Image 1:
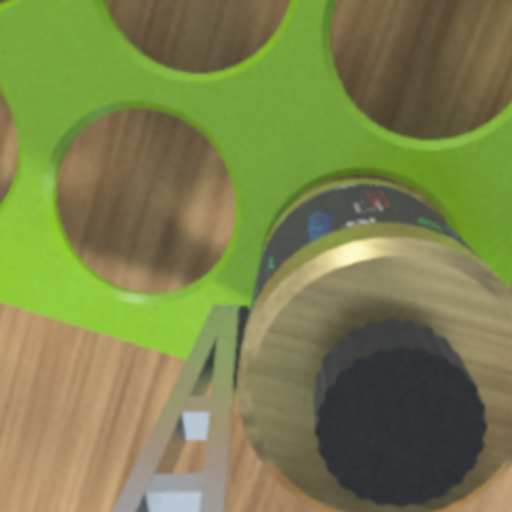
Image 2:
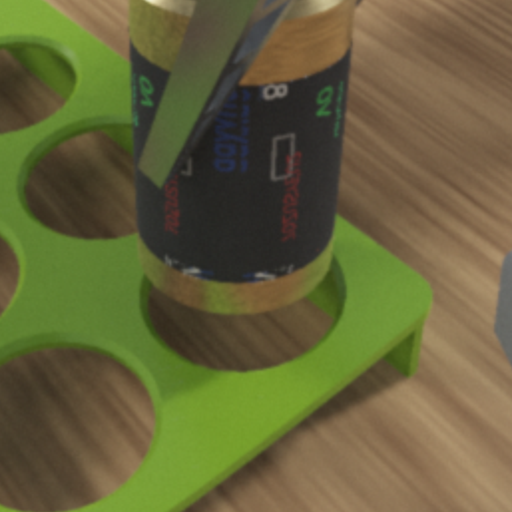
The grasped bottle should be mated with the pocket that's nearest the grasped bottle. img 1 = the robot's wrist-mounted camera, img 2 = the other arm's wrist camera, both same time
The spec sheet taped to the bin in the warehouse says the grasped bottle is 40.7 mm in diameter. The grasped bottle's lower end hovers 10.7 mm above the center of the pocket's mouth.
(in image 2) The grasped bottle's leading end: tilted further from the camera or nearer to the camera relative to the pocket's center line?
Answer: nearer
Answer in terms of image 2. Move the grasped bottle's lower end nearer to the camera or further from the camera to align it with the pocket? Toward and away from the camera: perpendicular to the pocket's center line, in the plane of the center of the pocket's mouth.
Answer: nearer
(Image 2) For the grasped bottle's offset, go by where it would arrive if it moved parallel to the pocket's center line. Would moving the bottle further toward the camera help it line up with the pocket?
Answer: Yes
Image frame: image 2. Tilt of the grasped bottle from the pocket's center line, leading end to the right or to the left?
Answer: left
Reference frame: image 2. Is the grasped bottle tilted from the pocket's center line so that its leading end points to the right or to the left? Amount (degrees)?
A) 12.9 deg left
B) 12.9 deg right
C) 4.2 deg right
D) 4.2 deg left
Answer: D
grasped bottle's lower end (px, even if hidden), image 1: [358, 276]
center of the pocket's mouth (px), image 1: [362, 271]
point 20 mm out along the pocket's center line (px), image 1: [354, 295]
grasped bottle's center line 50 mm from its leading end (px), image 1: [379, 351]
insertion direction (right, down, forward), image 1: [0.14, -0.26, 0.96]
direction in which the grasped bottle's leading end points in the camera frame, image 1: [-0.01, -0.25, 0.97]
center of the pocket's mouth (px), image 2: [242, 289]
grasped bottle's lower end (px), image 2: [234, 254]
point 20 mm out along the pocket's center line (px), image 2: [238, 226]
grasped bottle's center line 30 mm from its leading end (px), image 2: [237, 136]
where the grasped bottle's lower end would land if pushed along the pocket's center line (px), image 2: [236, 286]
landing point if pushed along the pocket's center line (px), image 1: [362, 265]
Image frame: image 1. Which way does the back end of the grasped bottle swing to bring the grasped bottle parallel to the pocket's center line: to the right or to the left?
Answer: left
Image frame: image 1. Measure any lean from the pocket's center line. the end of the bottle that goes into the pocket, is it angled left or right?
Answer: left
